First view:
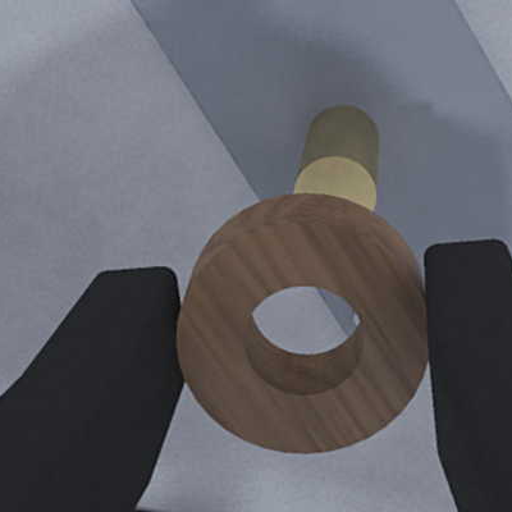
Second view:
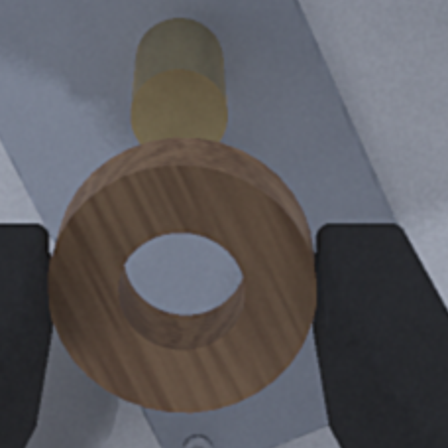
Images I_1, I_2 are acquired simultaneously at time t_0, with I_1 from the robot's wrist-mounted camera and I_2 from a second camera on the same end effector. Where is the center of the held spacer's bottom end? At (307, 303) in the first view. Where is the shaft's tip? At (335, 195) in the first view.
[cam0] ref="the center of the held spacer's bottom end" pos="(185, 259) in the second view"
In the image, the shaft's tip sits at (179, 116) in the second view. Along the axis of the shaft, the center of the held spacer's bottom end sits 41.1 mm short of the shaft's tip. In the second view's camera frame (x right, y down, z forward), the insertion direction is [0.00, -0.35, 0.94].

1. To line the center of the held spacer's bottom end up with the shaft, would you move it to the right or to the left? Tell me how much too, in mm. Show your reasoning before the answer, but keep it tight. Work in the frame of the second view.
Leading end at (185, 259), shaft at (179, 116)
Gap along the axis ≈ 41.1 mm
Pushed straight on, it lands at (184, 138)
Its miss has a component of 5.6 px to the right
Scale that way ≈ 7.53 px/mm
Offset = 5.6 / 7.53 = 0.7 mm
Final answer: 0.7 mm left
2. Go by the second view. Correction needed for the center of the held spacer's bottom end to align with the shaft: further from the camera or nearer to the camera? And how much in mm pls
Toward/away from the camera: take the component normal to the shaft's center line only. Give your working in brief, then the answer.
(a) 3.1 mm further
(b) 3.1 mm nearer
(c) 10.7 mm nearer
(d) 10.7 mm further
The second view: leading end at (185, 259), shaft at (179, 116)
The first view: leading end at (307, 303), shaft at (335, 195)
Let g be the gap along the axis, d the offset away from the second view's camera, and s the offset to the right in the second view
s ≈ 0.7 mm
In the second view it looks 15.7 mm out along the axis: 0.31 g + 0.95 d = 15.7
In the first view it looks 13.1 mm out along the axis: 0.38 g - 0.9 d + 0.22 s = 13.1
Solving: g = 41.3 mm, d = 3.1 mm
Final answer: b
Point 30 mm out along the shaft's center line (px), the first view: (322, 284)
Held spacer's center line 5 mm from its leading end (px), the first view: (305, 323)
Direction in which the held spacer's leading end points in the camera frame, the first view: [-0.03, -0.23, 0.97]
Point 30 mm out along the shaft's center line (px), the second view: (178, 197)
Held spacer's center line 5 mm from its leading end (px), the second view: (183, 277)
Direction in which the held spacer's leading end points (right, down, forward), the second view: [0.04, -0.35, 0.93]
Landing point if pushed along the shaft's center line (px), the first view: (328, 177)
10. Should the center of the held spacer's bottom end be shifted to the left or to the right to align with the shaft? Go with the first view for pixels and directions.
Right
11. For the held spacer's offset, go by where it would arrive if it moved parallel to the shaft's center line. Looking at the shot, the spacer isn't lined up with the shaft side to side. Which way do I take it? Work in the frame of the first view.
Right
